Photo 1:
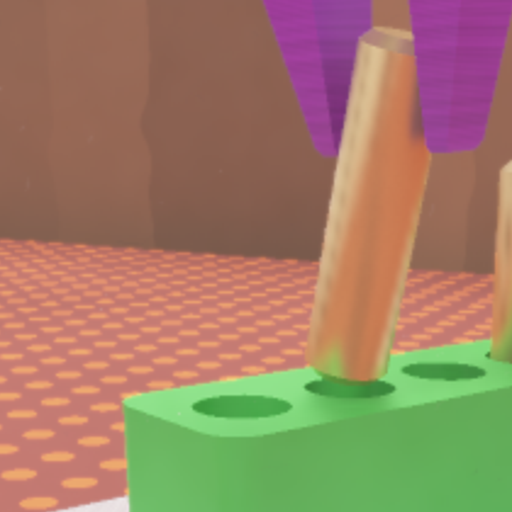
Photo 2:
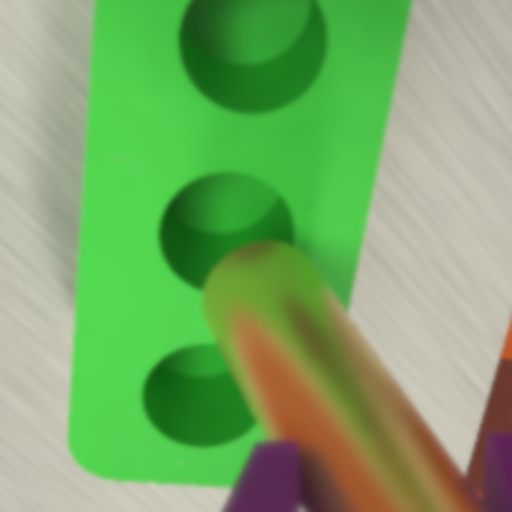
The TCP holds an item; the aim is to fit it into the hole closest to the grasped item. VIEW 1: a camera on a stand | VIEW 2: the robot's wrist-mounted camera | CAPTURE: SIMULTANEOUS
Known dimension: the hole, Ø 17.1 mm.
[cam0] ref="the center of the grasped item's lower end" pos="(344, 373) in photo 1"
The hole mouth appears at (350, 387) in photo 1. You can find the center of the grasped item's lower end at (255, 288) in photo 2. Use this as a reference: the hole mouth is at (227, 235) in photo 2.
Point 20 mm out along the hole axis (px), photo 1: (351, 277)
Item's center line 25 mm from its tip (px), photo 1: (369, 236)
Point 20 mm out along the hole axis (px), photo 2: (235, 316)
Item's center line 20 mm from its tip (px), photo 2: (307, 373)
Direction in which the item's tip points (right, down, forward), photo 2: [-0.31, -0.53, 0.79]
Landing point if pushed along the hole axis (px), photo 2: (253, 273)
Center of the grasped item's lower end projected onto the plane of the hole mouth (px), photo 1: (343, 395)
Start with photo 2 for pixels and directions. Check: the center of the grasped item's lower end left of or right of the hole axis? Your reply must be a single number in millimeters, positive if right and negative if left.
2.7
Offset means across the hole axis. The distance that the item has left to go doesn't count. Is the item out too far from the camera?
Yes
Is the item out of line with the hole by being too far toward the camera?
No
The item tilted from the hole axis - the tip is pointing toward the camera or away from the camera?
Toward
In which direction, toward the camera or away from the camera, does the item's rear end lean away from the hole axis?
Away
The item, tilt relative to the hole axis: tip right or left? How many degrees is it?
12.8° left
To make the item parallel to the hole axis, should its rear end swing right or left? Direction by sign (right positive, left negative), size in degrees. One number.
-12.8
